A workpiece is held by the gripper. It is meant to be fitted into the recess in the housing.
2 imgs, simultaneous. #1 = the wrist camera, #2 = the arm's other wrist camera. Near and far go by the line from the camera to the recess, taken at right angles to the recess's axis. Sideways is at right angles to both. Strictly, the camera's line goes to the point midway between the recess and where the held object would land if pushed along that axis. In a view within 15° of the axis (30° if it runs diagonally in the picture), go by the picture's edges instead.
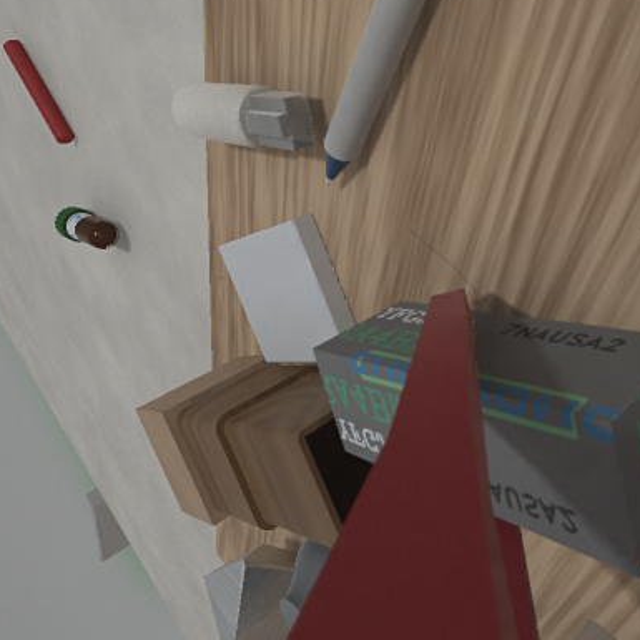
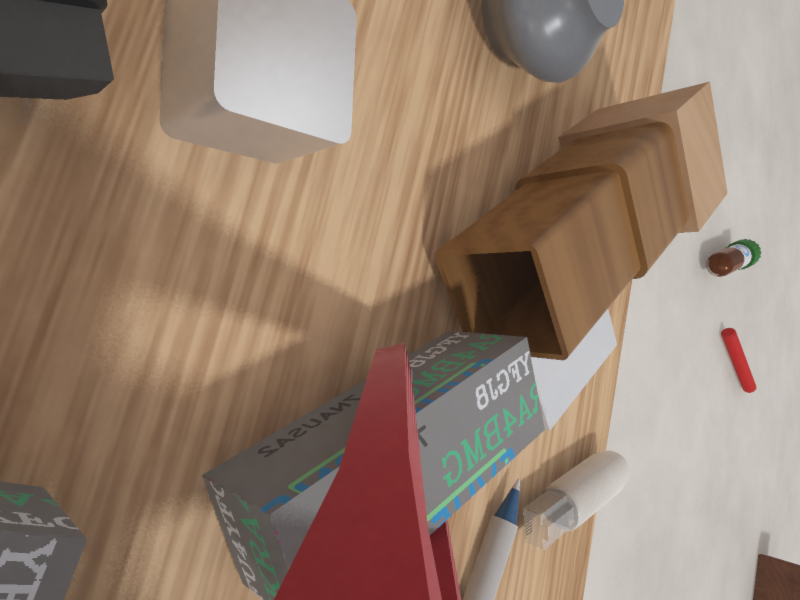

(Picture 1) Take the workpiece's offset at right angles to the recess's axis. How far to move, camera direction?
6.9 mm away from the camera.
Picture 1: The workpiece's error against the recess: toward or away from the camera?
Toward
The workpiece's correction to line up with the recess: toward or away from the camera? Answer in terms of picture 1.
Away
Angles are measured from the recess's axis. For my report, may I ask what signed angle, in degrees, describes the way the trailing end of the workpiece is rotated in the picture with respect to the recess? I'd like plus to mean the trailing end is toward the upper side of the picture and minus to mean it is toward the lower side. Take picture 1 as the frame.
-9°
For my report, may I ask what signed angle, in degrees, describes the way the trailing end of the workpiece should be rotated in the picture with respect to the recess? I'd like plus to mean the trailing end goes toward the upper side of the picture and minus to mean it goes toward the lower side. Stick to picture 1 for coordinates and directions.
+9°
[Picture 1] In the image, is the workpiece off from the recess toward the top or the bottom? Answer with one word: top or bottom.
top
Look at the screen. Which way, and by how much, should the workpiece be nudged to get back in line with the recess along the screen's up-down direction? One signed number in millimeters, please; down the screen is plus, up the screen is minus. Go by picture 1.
+18.6 mm
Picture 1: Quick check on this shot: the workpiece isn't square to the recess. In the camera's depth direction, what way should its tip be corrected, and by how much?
Away from the camera, 6°
